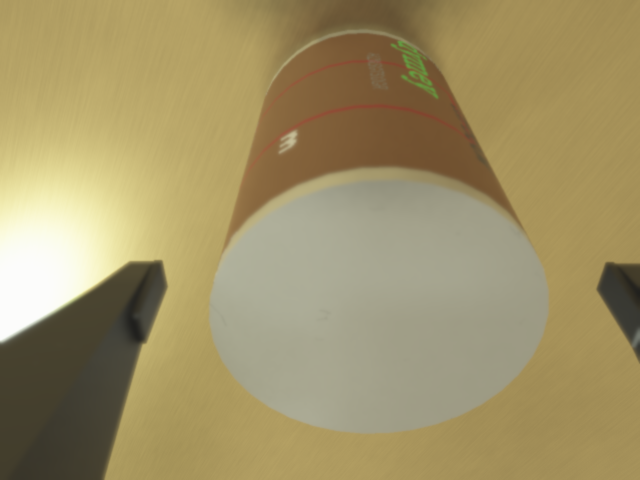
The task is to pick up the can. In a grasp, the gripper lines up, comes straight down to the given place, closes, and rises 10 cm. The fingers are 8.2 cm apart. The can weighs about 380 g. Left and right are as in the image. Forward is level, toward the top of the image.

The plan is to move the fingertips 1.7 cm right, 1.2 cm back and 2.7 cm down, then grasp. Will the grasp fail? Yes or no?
Yes
